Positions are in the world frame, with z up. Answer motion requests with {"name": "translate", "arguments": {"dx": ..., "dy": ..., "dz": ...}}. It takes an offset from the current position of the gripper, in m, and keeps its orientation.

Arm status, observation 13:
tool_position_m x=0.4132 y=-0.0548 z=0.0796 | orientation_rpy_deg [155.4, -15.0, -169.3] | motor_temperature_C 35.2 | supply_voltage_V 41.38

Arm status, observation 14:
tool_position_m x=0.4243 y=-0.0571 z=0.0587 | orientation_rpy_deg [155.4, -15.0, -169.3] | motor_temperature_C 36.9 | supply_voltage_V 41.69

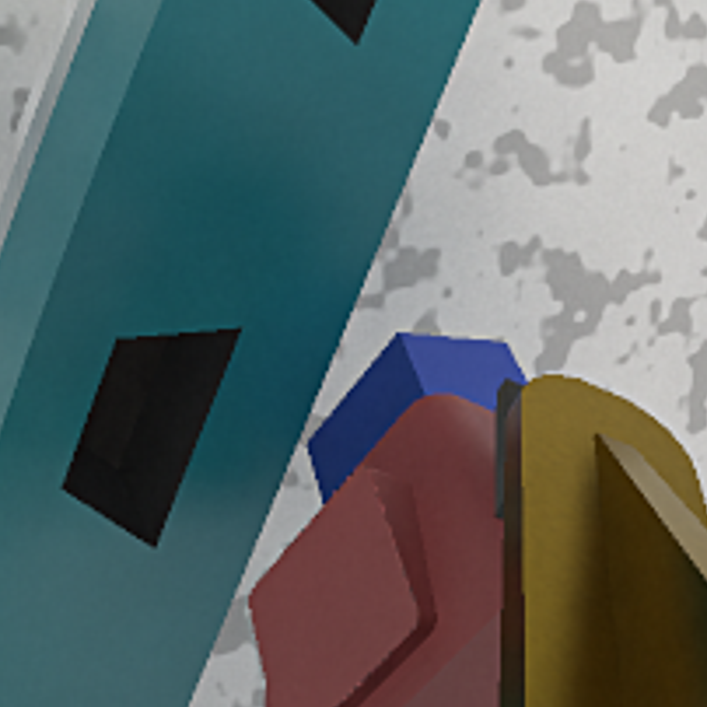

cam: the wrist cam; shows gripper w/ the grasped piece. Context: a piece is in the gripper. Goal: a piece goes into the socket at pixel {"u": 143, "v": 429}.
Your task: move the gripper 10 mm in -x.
{"name": "translate", "arguments": {"dx": -0.0100, "dy": 0.0000, "dz": 0.0000}}
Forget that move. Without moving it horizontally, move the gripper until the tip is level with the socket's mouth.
{"name": "translate", "arguments": {"dx": 0.0000, "dy": 0.0000, "dz": -0.0030}}
